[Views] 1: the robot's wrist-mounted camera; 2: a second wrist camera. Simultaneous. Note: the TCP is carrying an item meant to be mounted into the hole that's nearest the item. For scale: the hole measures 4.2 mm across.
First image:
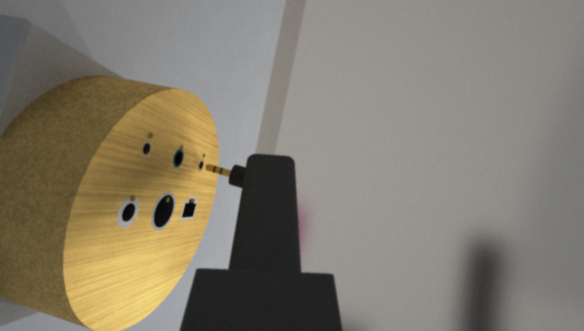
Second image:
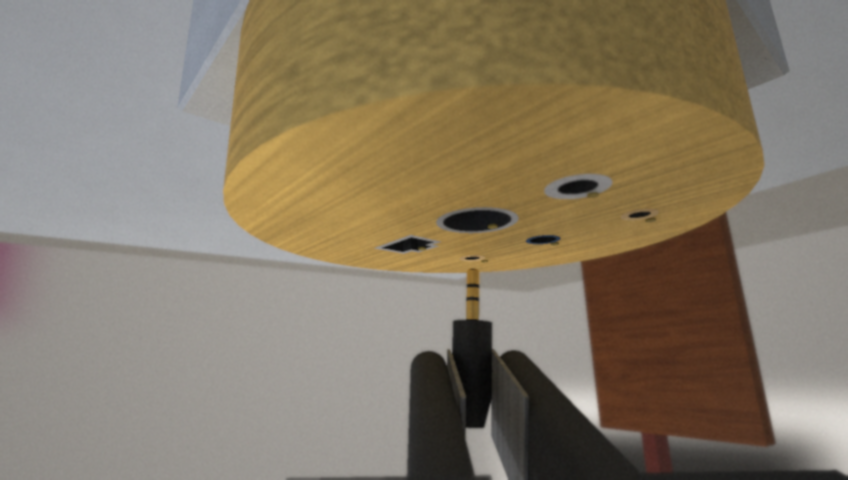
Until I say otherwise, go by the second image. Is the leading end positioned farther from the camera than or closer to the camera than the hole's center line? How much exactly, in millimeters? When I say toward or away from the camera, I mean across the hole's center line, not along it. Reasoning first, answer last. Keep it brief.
The second image: leading end at (473, 269), hole at (472, 258)
The first image: leading end at (206, 166), hole at (201, 165)
Let g be the gap along the axis, d the offset away from the second image's camera, and s the offset to the right in the second image
s ≈ 0.1 mm
In the second image it looks 3.1 mm out along the axis: 0.97 g + 0.23 d = 3.1
In the first image it looks 0.3 mm across the axis (down is positive): -0.72 d - 0.7 s = 0.3
Solving: g = 3.3 mm, d = -0.5 mm
Final answer: 0.5 mm closer

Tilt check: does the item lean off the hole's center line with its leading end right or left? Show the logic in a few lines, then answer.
Leading end at (473, 269)
30 mm back along its center line: (471, 385)
If it were straight, that would be at (479, 385)
The difference has a component of 7.5 px left
At about 3.98 px/mm, that's 7.5 / 3.98 = 1.9 mm
Its rear end leans asin(1.9 / 30) = 4° that way, so its leading end points right
Final answer: right

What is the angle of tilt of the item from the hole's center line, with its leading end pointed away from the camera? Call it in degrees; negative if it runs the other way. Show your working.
If it were straight, the item would be seen about 78° from end-on
It's seen about 77° from end-on
Its rear end leans 78 - 77 = 1° closer to the camera, so its leading end points farther from the camera
Final answer: 1
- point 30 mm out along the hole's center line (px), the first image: (258, 178)
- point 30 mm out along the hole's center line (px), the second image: (478, 372)
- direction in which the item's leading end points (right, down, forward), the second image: [0.05, -0.96, 0.28]
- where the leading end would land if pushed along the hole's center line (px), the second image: (472, 257)
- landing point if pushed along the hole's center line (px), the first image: (200, 165)

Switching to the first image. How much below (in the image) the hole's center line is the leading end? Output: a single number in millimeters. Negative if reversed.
0.3

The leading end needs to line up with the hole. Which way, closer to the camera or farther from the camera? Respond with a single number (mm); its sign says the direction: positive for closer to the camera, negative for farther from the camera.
-0.4
